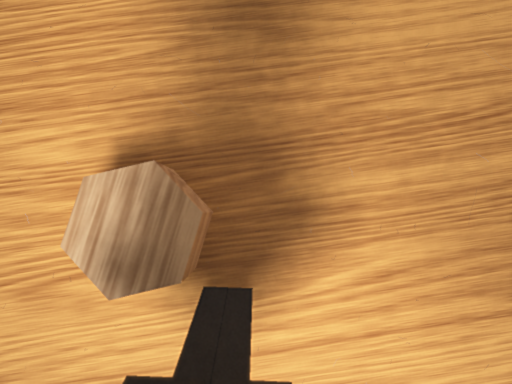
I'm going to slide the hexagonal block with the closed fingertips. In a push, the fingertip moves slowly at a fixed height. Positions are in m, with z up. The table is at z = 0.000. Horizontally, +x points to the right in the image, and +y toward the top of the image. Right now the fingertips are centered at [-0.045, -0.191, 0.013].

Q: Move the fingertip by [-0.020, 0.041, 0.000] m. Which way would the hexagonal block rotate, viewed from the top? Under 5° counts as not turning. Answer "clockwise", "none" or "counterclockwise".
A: counterclockwise
